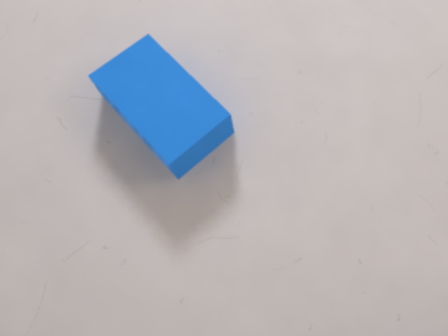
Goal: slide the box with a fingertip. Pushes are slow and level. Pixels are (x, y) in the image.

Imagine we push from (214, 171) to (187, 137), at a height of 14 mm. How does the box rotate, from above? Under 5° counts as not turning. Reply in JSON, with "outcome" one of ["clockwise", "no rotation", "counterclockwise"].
{"outcome": "no rotation"}

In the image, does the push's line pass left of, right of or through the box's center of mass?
Through it

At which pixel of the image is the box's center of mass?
(162, 104)

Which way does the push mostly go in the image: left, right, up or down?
up
